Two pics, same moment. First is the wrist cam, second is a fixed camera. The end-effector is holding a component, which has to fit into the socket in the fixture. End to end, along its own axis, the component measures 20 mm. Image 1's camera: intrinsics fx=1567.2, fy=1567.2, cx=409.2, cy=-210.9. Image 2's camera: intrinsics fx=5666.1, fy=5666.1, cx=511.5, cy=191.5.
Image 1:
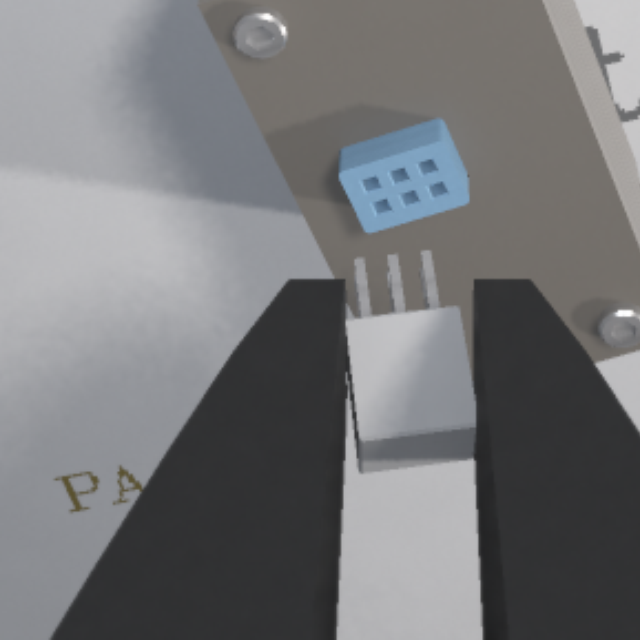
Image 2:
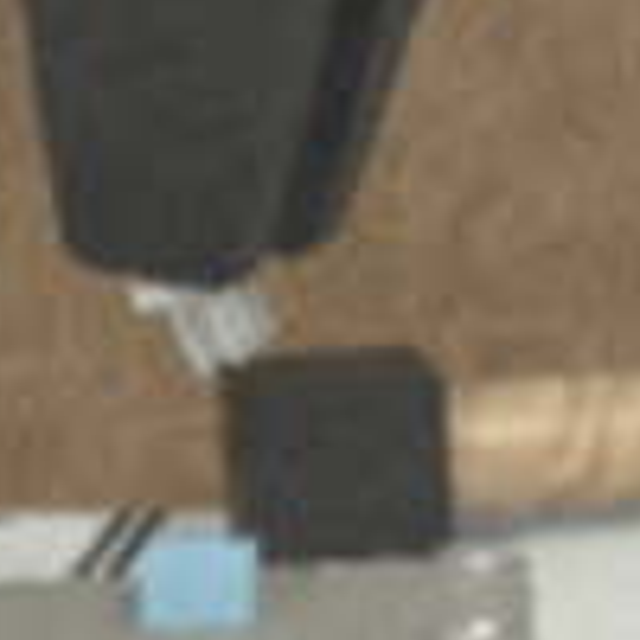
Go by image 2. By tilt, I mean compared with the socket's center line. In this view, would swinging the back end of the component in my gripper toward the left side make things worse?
Yes
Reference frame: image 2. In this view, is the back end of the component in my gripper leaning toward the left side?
Yes
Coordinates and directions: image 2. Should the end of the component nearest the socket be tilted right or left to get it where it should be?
left
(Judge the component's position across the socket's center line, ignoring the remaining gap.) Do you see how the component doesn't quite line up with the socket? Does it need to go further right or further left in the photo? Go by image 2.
It needs to go further left.
